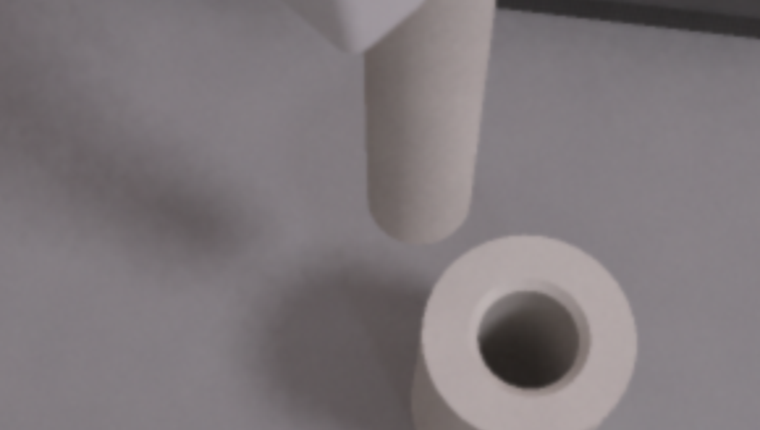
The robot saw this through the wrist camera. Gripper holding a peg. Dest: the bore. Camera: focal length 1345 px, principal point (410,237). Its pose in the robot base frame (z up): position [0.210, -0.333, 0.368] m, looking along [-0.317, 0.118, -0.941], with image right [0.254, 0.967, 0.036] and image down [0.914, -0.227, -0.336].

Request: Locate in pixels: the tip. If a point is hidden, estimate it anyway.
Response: (418,200)
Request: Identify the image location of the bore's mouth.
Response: (529,336)
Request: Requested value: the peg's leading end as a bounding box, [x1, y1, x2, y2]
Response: [373, 160, 463, 241]
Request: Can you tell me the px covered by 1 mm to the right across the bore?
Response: 7.6
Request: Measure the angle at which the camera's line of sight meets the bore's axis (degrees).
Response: 17
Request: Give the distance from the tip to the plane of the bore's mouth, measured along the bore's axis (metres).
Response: 0.008
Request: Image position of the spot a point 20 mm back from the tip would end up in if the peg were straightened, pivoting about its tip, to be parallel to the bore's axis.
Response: (425,138)
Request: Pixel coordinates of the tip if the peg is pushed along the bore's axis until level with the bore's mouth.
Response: (416,221)
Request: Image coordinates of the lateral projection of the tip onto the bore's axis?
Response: (536,320)
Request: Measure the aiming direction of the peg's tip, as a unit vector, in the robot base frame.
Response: [0.10, -0.01, -1.00]
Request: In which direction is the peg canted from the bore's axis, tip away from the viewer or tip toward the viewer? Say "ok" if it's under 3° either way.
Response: toward
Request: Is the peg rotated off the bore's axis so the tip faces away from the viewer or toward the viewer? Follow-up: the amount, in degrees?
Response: 5° toward
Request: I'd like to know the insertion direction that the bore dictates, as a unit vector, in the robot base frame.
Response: [0.00, 0.00, -1.00]
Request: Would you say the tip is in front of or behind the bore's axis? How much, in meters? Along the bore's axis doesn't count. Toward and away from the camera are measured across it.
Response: 0.012 m behind
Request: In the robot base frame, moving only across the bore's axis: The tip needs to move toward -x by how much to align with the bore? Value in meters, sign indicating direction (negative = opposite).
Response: -0.019
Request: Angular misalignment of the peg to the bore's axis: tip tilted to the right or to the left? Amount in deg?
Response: 2° right
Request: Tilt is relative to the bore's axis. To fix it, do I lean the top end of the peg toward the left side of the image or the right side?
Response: Right side
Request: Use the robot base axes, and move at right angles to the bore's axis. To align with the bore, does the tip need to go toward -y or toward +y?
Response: +y
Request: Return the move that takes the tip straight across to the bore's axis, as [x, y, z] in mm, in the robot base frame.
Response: [19.4, 10.4, 0.0]
